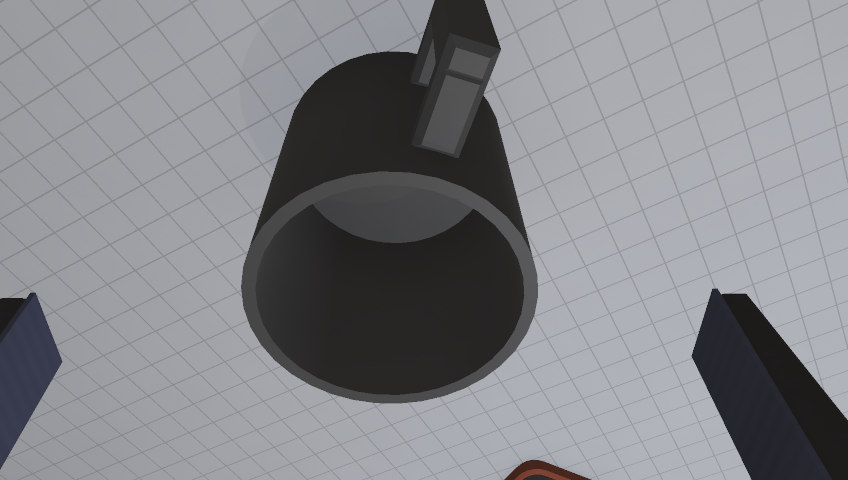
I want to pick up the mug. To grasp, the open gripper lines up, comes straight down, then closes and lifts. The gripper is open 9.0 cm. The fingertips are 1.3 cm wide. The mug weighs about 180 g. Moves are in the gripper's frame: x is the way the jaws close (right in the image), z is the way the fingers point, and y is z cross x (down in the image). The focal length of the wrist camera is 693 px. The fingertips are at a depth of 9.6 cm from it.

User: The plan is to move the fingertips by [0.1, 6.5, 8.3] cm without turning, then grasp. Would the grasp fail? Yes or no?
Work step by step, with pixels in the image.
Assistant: Open fingertips: [241, 305] and [551, 303]
Their height above the table: 5.8 cm
Way in: clear.
The fingers overlap it by 2.1 cm from their tips.
Width at the pads: 6.8 cm
Once gripped, the pads press on it about 20° from head-on.
Weight: about 180 g
Center of mass: [399, 190], 2.4 cm horizontally from the middle of where it's gripped
The pads can hold that.
Answer: No
